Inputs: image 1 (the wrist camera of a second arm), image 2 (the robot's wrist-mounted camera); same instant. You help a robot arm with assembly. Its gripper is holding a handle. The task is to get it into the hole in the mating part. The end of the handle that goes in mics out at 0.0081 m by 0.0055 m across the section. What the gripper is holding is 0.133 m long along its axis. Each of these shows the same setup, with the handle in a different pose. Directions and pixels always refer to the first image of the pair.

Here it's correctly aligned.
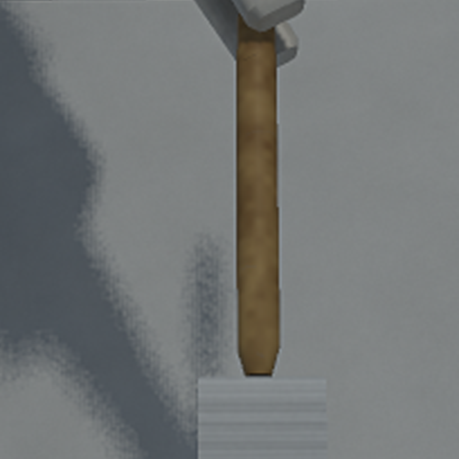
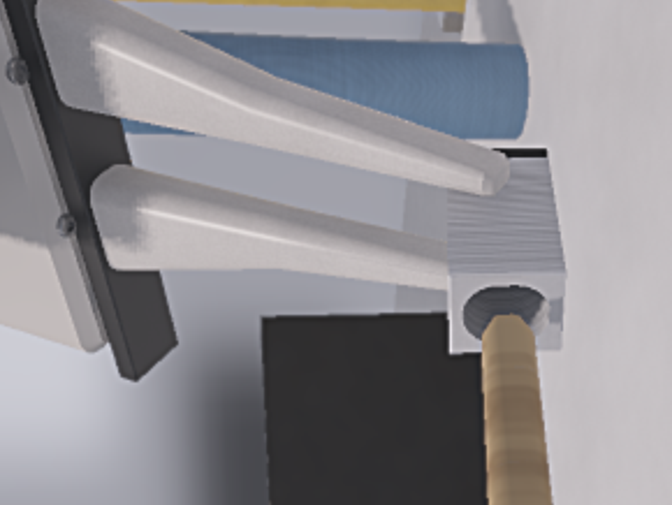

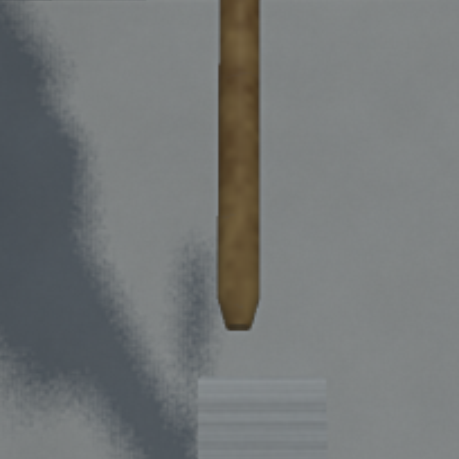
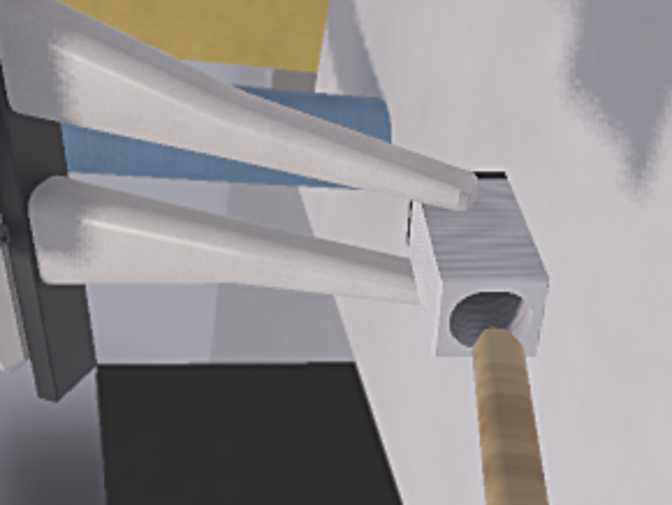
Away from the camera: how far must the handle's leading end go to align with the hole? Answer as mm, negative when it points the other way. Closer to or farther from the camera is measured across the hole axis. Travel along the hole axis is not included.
1.0

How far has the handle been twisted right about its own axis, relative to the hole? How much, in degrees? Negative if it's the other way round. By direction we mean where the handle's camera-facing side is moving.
-2

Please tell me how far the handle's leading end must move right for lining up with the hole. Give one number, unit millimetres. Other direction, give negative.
2.6

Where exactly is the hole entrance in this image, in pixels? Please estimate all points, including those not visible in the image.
x=258, y=393

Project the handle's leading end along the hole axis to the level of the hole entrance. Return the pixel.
x=238, y=391

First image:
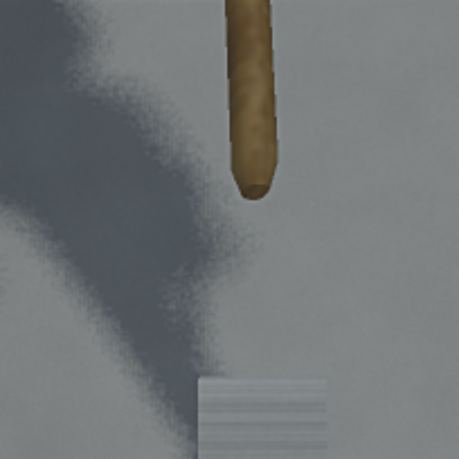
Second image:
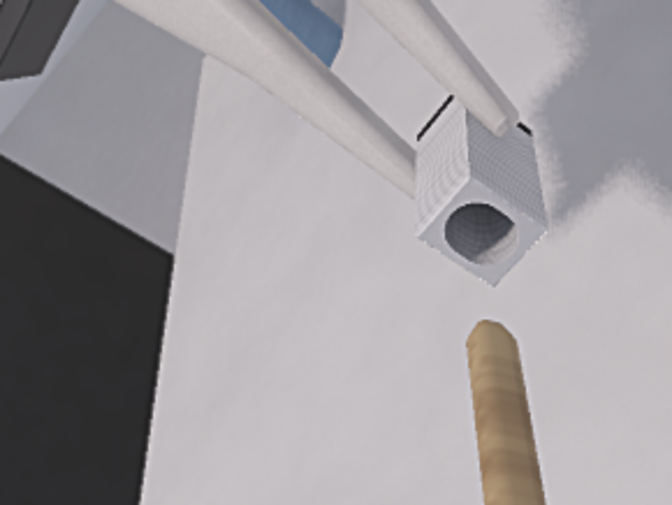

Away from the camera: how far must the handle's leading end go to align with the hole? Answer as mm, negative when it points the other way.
0.0

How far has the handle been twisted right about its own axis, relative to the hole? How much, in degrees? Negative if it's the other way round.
18

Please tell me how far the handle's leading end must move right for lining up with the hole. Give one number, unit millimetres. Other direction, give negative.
0.2

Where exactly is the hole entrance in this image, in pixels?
x=258, y=393

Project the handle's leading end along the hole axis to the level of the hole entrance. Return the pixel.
x=257, y=393

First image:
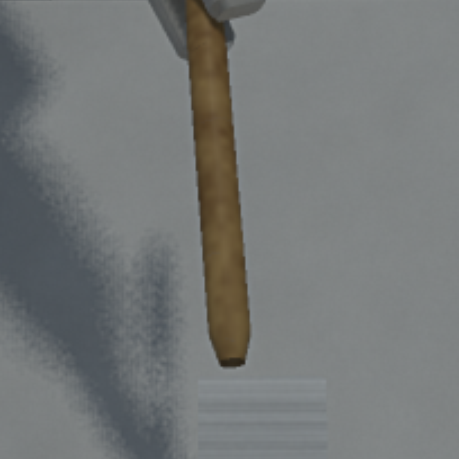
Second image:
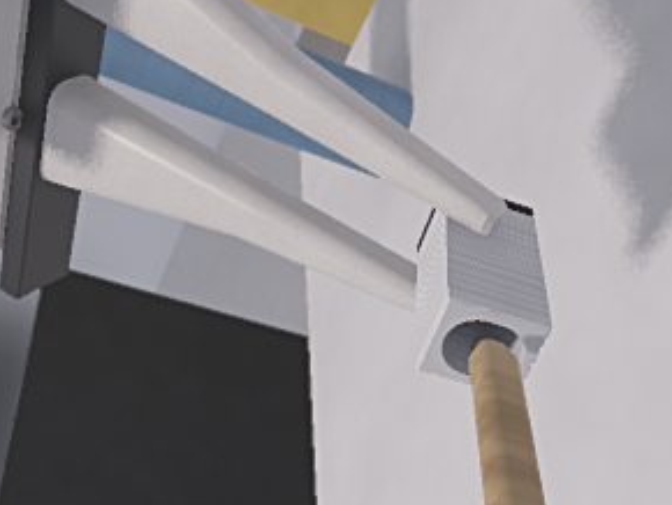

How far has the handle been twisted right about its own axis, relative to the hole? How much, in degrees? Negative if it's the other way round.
-3

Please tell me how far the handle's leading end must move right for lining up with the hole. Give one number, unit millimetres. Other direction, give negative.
3.4

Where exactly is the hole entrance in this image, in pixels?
x=258, y=393

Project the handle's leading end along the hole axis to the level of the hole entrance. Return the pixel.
x=232, y=393
